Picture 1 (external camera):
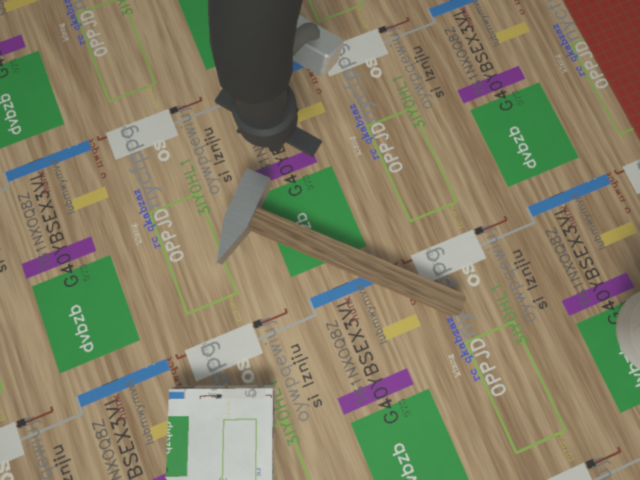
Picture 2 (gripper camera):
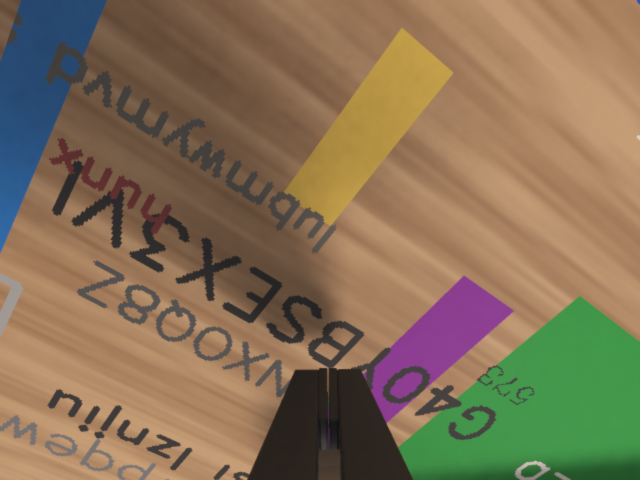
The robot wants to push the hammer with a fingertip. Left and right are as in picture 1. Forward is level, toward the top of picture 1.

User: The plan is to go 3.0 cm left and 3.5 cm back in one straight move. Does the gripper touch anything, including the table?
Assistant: Yes
